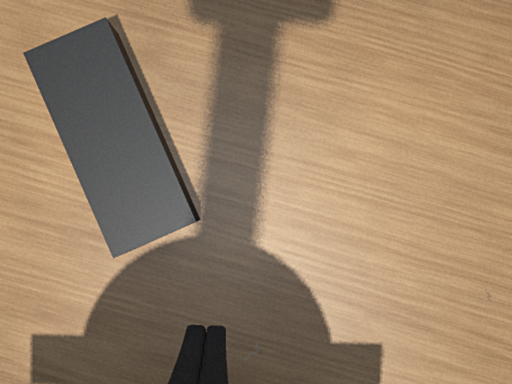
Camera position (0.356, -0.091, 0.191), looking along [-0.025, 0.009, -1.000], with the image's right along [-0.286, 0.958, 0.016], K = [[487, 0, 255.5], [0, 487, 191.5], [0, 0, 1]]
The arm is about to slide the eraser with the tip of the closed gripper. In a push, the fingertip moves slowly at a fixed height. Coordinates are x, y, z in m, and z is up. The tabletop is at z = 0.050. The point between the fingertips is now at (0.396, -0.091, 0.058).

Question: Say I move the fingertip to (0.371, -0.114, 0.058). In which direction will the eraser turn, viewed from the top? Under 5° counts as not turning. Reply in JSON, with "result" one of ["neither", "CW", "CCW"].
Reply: {"result": "neither"}

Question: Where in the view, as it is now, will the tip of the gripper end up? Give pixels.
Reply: (152, 229)
